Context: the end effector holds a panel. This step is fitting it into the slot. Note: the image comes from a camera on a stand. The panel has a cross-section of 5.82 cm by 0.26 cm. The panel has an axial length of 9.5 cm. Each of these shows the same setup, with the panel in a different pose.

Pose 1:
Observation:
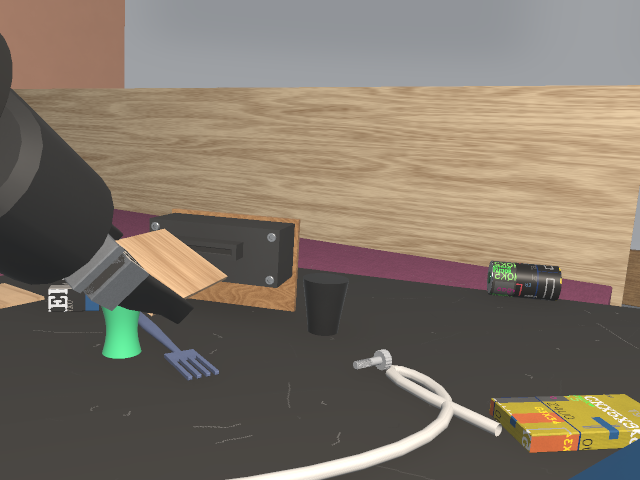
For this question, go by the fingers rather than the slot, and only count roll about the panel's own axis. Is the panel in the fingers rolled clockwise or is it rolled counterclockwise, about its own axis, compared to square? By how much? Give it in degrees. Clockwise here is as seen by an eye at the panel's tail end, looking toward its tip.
1.0° counterclockwise

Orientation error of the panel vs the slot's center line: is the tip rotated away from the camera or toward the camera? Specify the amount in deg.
2.5° toward

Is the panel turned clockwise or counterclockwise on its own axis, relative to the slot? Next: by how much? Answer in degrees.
29.8° clockwise

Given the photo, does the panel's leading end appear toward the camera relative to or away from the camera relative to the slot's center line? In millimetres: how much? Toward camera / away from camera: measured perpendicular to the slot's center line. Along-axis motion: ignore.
1.5 mm toward

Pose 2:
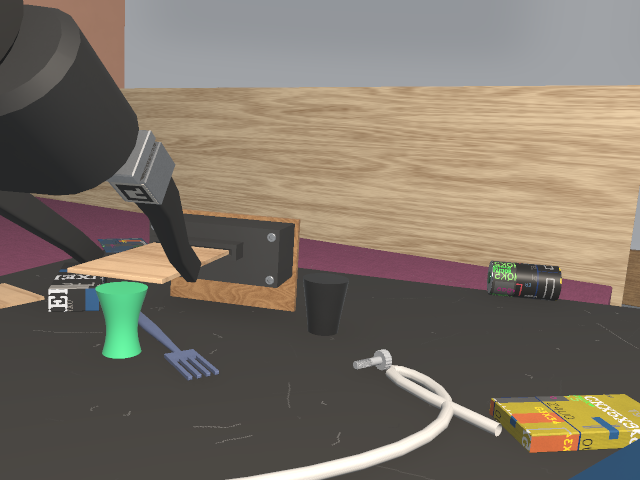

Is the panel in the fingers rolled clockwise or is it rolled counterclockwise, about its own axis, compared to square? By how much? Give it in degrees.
0.0°

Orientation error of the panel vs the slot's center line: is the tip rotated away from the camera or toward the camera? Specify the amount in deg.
0.2° toward

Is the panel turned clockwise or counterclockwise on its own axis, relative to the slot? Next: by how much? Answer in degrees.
0.0°

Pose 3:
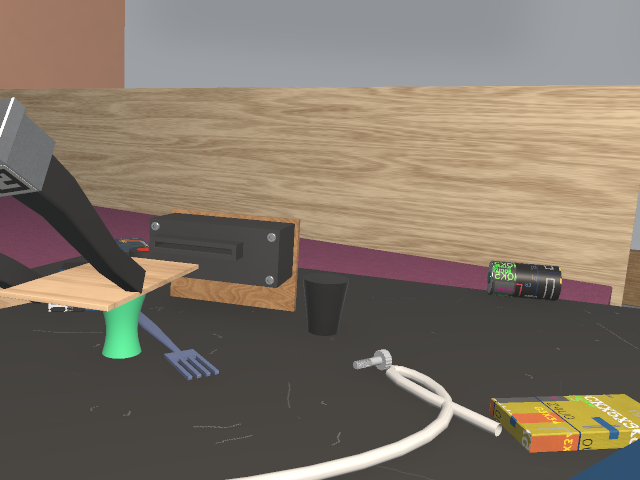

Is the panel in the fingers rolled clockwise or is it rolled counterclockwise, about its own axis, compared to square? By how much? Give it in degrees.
11.4° clockwise

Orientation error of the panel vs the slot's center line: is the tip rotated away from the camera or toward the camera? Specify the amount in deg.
0.1° toward

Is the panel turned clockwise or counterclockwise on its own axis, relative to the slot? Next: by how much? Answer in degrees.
0.0°

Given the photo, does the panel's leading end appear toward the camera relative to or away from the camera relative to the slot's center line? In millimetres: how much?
0.1 mm toward

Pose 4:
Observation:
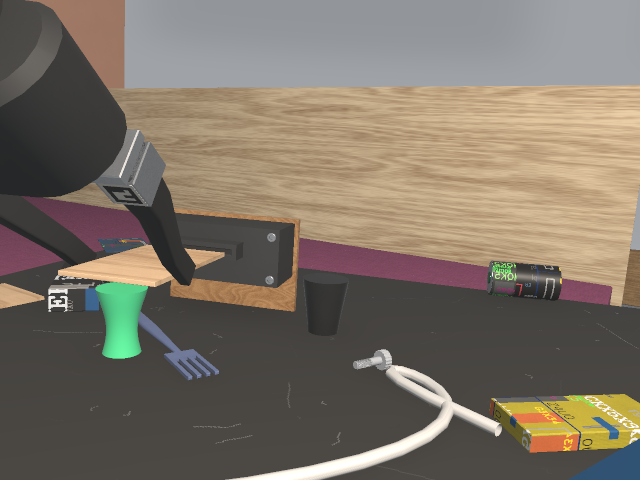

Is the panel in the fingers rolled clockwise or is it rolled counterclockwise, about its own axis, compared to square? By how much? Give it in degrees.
0.0°

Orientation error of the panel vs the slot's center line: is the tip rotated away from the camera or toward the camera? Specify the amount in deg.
0.3° away

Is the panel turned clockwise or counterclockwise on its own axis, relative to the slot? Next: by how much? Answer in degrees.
0.0°

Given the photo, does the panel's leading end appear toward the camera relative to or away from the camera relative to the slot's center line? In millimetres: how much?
0.0 mm

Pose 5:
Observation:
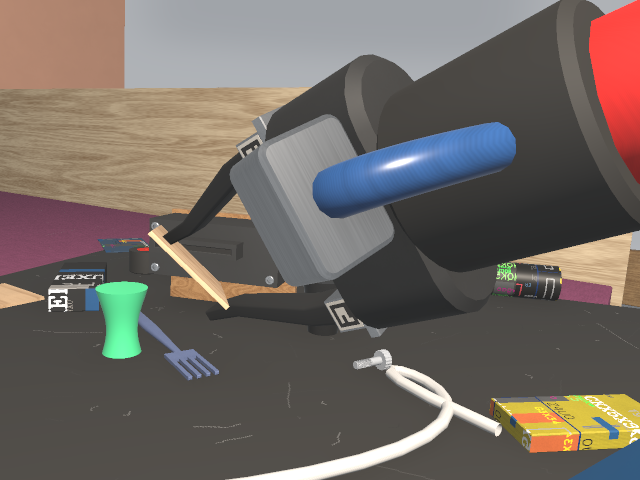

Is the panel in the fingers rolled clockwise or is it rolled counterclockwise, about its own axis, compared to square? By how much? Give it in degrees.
14.6° counterclockwise

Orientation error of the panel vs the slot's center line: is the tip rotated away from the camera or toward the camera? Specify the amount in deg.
25.9° away

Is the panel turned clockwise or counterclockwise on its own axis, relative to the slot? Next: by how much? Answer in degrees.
42.6° clockwise

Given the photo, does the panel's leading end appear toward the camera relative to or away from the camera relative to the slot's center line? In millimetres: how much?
0.2 mm toward

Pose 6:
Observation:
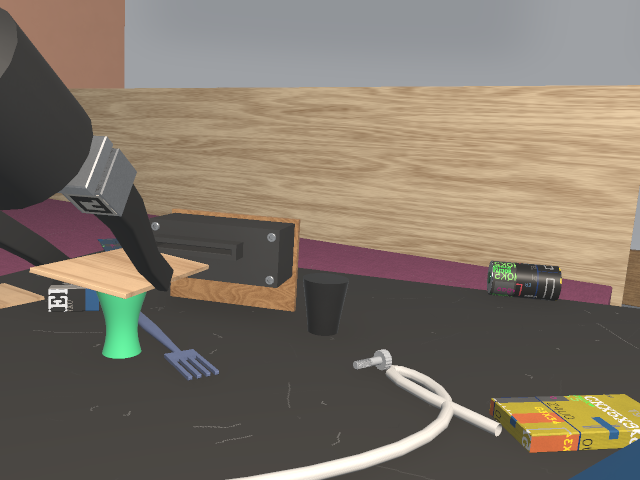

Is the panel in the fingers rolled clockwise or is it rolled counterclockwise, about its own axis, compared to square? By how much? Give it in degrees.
7.0° clockwise

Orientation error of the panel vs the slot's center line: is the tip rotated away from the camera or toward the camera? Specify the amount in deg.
0.9° toward

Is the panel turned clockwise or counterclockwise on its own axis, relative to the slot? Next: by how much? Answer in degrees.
6.9° clockwise

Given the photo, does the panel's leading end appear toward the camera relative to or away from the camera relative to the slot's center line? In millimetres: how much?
5.9 mm away

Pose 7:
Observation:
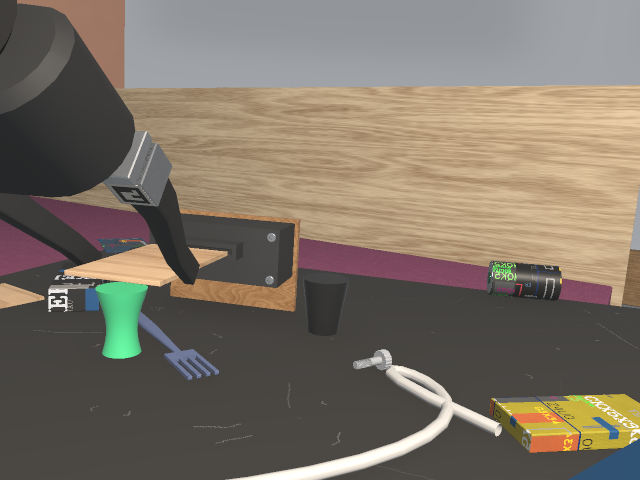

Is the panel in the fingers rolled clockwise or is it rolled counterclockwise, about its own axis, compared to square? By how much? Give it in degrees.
0.0°

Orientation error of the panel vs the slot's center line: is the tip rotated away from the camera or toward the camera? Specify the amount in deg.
0.0°

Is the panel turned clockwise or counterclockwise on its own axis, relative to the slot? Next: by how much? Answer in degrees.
0.0°

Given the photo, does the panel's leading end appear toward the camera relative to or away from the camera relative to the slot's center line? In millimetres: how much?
0.0 mm

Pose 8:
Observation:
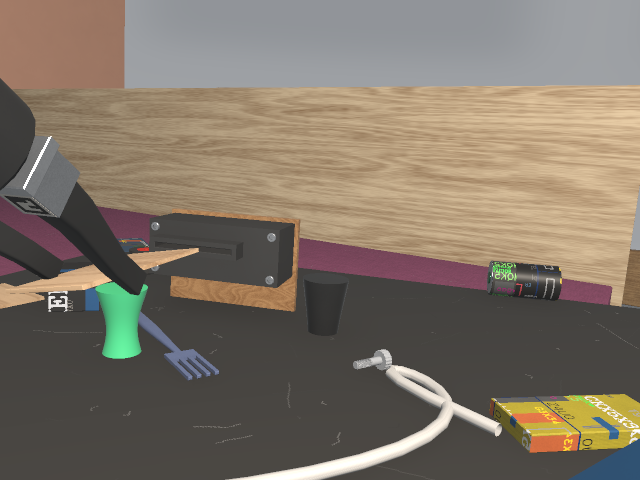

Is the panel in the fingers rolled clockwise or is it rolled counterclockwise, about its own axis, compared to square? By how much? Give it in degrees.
12.0° counterclockwise

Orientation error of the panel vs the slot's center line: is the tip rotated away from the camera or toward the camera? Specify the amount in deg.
11.6° toward

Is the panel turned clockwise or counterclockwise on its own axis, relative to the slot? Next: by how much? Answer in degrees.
11.9° counterclockwise

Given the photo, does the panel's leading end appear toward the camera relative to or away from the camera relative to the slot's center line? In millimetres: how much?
6.3 mm away
